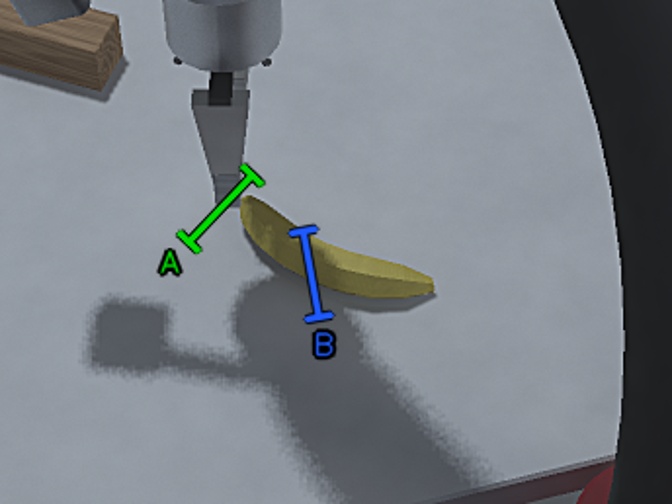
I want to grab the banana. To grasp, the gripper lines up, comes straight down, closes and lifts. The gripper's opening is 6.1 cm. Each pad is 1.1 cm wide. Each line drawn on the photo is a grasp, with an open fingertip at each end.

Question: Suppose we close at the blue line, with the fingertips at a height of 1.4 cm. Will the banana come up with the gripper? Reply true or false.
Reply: false
